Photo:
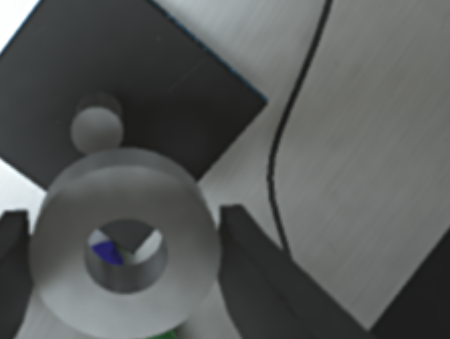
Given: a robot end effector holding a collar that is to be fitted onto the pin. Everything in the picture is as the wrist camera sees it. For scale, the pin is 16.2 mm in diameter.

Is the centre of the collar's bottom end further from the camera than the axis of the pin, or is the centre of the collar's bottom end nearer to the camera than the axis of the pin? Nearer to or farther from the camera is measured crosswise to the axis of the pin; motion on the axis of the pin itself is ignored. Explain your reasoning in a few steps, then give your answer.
Leading end at (124, 231), pin at (97, 132)
Gap along the axis ≈ 35.2 mm
Pushed straight on, it lands at (124, 185)
Its miss has a component of 51.5 px further from the camera
Scale that way ≈ 2.97 px/mm
Offset = 51.5 / 2.97 = 17.3 mm
Answer: further
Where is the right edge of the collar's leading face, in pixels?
(210, 234)
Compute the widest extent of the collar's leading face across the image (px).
174
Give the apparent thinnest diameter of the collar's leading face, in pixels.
159
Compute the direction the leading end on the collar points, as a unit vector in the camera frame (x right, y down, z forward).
[-0.07, -0.30, 0.95]
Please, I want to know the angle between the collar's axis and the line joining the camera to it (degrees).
24
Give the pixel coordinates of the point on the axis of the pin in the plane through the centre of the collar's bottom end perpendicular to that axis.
(91, 168)
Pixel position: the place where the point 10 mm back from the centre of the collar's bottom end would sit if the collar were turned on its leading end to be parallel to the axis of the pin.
(125, 248)
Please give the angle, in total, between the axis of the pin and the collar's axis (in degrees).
1
